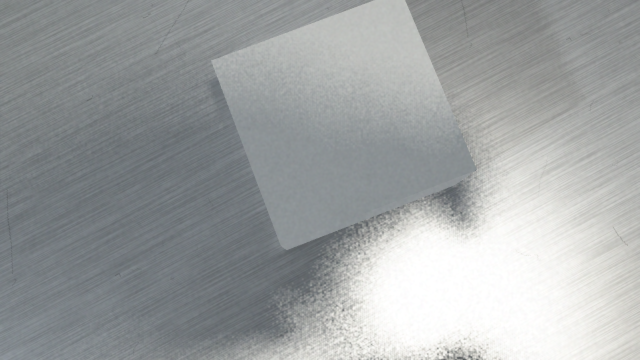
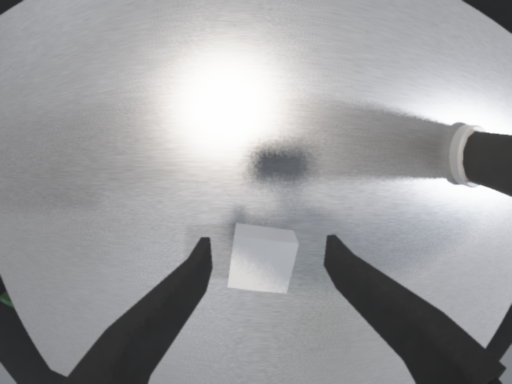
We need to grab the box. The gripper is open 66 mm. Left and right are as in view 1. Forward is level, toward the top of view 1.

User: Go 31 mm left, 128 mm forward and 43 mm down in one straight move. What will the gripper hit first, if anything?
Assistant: Nothing
